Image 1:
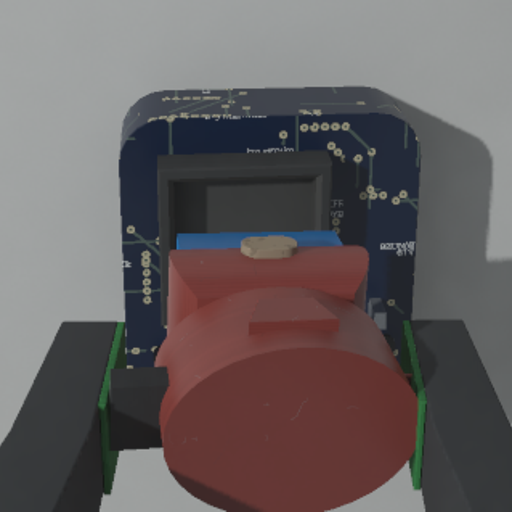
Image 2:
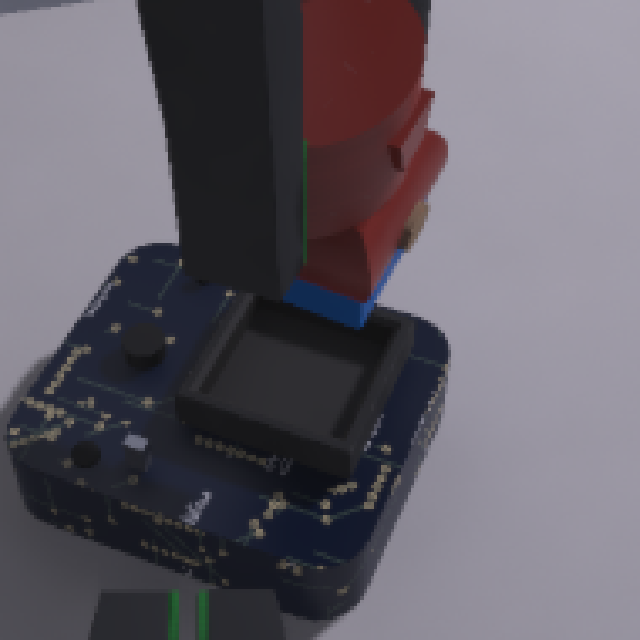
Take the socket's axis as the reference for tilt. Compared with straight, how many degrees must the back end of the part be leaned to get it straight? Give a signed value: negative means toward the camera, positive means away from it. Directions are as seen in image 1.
+2°
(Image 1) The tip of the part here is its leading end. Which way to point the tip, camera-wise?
Toward the camera.
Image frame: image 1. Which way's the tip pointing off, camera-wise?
Away from the camera.
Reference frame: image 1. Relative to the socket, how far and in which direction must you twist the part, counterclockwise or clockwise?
Twist it 3° counterclockwise.
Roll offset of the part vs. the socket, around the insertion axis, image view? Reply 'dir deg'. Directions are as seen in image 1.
cw 3
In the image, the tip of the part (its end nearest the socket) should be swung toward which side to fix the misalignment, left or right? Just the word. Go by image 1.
right
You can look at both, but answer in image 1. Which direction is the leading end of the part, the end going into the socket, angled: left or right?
left
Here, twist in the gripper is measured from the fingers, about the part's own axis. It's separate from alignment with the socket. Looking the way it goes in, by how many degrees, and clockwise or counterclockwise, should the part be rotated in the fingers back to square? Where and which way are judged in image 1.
It should be rotated 3° counterclockwise back to square.
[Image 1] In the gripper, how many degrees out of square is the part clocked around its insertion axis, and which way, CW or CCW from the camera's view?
3° CW
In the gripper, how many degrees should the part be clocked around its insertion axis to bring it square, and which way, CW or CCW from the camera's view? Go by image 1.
3° CCW
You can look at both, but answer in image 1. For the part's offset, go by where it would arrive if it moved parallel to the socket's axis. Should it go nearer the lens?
No
